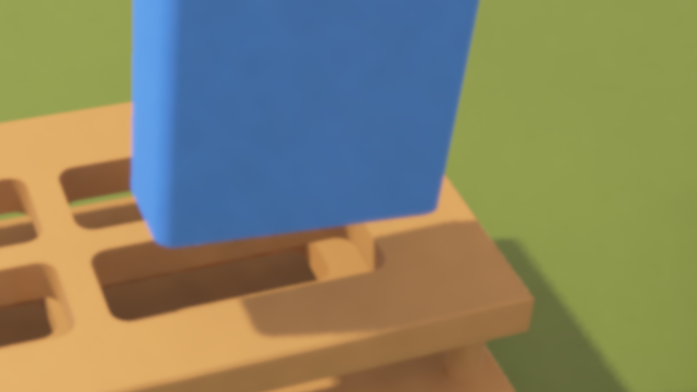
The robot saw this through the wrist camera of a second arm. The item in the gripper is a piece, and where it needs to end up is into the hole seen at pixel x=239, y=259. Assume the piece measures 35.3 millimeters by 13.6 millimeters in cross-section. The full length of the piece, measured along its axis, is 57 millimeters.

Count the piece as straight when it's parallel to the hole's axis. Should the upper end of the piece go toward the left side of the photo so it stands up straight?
Yes
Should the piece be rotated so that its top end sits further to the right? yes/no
no
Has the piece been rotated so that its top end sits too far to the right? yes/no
yes
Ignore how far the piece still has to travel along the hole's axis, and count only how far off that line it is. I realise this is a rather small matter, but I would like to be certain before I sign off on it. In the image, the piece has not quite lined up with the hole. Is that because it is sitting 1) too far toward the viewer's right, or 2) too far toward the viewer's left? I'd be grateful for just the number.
1
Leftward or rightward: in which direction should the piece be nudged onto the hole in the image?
Leftward
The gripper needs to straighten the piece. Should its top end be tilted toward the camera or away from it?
toward
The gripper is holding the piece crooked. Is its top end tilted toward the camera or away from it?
away
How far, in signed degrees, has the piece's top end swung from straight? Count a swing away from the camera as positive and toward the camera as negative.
+2°
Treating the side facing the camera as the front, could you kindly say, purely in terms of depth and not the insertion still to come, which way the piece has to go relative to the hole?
Toward the back
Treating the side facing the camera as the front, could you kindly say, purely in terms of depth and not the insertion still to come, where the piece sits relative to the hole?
In front of it
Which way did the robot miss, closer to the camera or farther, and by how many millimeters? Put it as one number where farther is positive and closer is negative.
-3.4 mm
